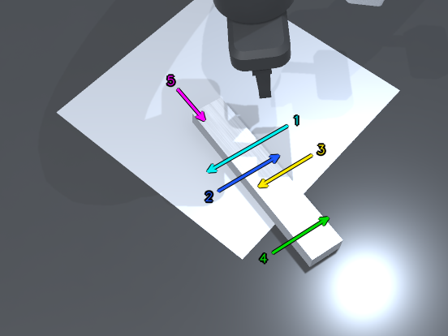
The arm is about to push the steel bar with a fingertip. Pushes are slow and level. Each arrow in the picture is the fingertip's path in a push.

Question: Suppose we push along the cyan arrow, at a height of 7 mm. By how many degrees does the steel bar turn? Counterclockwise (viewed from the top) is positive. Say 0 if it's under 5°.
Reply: 38
